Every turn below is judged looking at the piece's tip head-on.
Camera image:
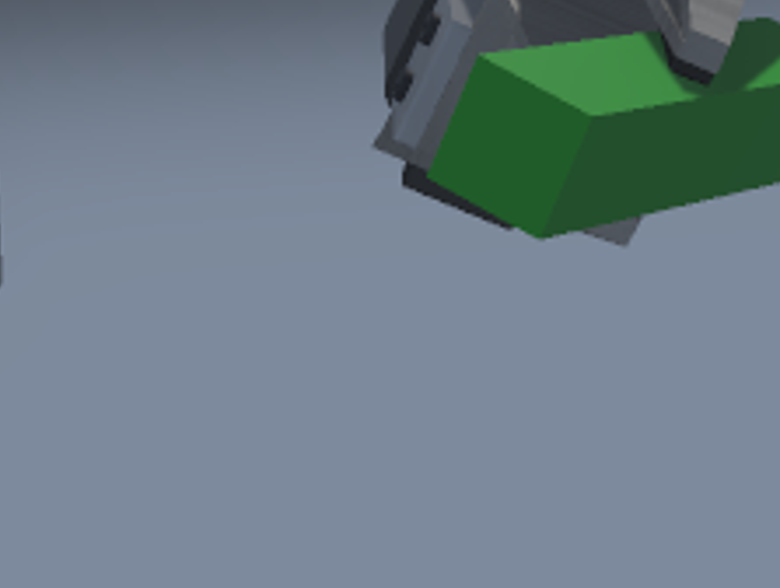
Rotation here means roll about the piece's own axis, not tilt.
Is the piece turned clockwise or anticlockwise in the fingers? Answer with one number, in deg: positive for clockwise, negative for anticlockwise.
-4
